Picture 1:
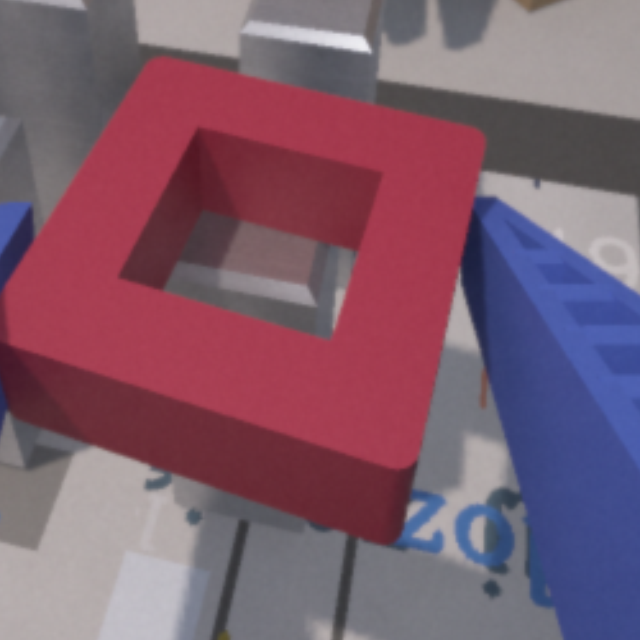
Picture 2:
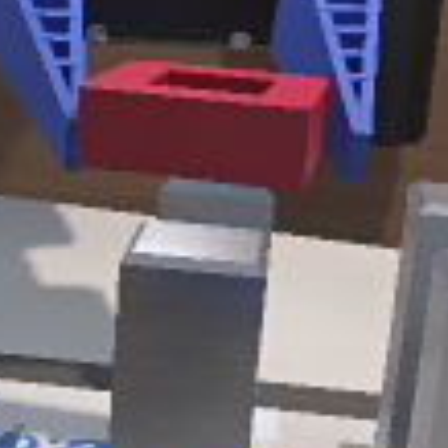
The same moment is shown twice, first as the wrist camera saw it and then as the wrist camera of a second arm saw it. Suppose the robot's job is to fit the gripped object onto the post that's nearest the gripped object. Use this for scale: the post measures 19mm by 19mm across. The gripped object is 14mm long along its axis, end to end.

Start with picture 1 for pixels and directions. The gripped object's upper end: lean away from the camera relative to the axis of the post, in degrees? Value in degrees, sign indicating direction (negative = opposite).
0

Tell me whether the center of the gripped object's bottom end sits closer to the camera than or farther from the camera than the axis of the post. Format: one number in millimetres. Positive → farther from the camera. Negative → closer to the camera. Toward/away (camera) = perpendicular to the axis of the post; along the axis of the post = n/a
-12.3

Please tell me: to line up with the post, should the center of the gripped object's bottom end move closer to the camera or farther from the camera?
farther

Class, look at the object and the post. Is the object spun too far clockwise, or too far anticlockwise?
clockwise

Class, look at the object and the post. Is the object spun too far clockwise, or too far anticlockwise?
clockwise

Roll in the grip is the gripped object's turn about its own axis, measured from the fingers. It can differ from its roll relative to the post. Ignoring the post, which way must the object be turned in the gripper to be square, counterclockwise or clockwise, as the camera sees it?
It must be turned counterclockwise in the gripper.

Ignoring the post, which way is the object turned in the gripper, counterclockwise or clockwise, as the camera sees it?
It's turned clockwise in the gripper.
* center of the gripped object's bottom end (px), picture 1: (257, 306)
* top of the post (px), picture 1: (251, 214)
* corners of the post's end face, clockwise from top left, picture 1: (201, 151), (332, 174), (307, 286), (162, 258)
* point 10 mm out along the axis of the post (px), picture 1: (250, 154)
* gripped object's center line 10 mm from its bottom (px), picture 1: (257, 246)
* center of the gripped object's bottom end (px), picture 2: (206, 157)
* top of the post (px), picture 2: (221, 173)
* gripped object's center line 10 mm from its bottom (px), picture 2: (211, 102)
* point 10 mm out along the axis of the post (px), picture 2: (226, 116)
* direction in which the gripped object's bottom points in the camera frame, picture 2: [-0.07, 0.96, 0.29]
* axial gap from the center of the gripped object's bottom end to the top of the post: 0.2 mm
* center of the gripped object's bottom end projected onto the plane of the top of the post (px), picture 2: (206, 157)
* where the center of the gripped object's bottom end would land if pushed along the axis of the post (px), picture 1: (257, 306)
